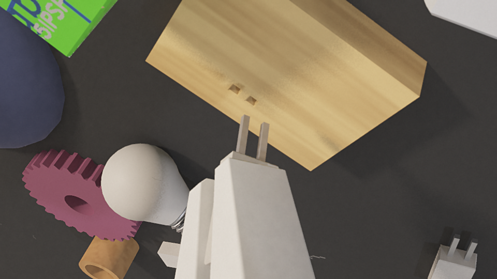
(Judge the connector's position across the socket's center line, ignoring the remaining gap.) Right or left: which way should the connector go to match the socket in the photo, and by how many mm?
Left, 5.2 mm

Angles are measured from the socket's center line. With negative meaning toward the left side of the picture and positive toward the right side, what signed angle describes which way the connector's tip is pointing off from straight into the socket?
-15°

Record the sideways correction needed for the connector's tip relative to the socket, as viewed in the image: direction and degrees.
Right, 15°

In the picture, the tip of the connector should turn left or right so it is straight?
right

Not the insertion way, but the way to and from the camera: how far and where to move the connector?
8.0 mm farther from the camera

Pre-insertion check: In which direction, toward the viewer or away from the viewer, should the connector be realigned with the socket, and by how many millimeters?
Away from the viewer, 8.0 mm

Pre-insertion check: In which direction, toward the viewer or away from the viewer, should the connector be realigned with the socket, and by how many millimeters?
Away from the viewer, 8.0 mm

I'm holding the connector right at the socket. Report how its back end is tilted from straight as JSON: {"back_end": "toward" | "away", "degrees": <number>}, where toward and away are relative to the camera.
{"back_end": "away", "degrees": 7}
